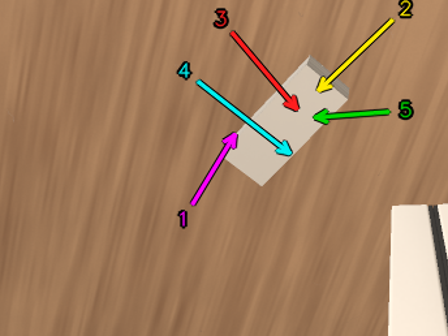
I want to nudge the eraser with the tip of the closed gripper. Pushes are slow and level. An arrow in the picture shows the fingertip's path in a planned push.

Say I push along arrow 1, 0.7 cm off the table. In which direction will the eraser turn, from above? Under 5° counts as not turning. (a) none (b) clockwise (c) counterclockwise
b
